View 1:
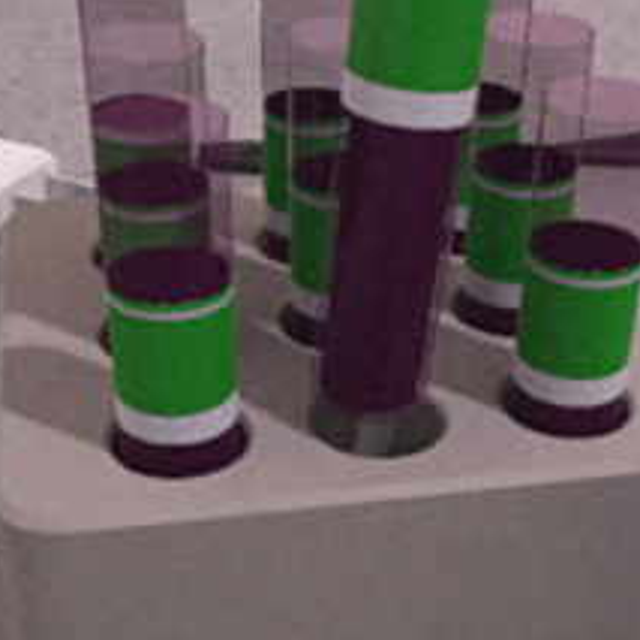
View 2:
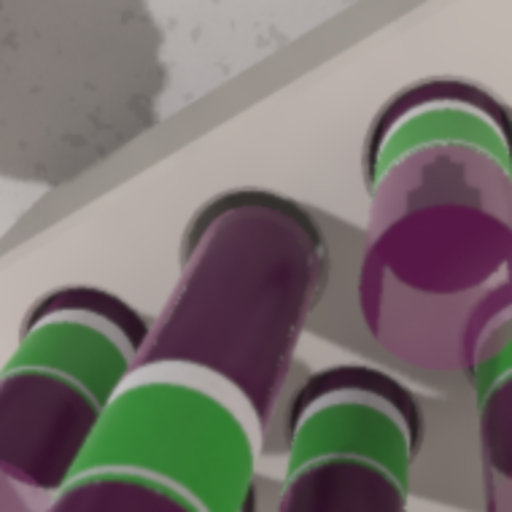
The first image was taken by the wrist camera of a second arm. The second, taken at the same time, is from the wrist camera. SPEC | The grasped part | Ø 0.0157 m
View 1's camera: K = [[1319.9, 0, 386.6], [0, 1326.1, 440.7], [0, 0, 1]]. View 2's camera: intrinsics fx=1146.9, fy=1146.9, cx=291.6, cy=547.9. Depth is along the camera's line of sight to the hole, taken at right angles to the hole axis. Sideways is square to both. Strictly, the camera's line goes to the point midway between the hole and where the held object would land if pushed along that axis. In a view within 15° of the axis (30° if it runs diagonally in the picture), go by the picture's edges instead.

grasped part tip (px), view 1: (366, 396)
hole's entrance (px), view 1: (378, 416)
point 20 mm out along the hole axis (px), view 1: (383, 287)
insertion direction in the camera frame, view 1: [-0.04, 0.82, 0.57]
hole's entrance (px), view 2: (254, 262)
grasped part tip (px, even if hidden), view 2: (260, 262)
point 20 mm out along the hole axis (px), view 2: (231, 321)
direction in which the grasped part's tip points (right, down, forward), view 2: [0.17, -0.61, 0.77]
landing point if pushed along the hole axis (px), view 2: (263, 252)
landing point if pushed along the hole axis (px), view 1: (366, 420)
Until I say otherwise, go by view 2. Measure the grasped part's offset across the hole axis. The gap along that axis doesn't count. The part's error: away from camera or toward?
Toward the camera.
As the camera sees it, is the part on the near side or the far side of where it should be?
the near side
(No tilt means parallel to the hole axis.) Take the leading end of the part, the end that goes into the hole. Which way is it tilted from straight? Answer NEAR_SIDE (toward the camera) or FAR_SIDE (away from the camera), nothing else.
NEAR_SIDE
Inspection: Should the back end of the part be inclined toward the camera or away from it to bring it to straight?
The back end should be inclined 6° toward the camera.
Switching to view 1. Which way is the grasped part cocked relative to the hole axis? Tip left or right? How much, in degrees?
left, 5 deg
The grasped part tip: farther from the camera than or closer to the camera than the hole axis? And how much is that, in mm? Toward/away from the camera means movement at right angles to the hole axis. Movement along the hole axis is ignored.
closer, 1.0 mm
